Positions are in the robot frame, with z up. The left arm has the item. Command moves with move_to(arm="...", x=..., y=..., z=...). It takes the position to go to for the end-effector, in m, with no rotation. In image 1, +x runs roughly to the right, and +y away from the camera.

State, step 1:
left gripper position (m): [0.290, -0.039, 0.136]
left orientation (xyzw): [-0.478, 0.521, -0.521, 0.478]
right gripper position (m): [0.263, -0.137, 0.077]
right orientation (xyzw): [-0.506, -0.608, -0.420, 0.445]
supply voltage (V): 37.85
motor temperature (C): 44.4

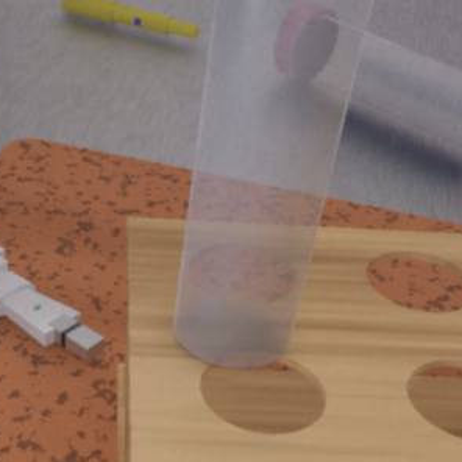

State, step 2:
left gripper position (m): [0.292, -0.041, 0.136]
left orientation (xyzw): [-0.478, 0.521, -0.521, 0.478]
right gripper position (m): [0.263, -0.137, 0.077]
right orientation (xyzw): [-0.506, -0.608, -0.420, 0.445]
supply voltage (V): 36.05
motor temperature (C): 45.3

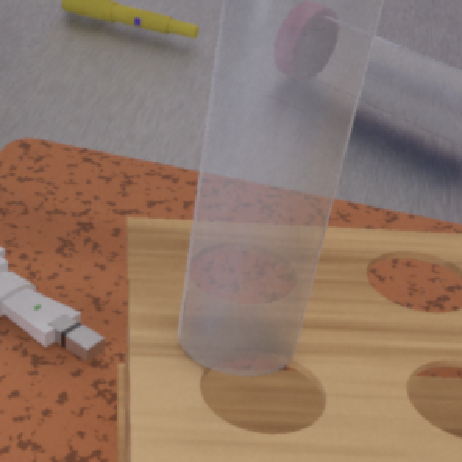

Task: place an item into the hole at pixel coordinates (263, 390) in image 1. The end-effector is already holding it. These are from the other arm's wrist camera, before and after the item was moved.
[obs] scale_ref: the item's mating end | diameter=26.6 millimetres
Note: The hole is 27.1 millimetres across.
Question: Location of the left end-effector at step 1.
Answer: [0.290, -0.039, 0.136]
